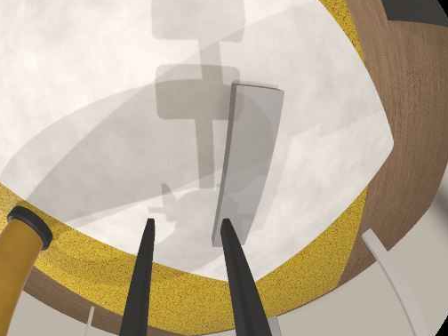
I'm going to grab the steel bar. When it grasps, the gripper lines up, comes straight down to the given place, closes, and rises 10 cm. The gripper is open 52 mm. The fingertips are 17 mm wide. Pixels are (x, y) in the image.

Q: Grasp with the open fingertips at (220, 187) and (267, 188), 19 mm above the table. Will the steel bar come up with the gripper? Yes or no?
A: No
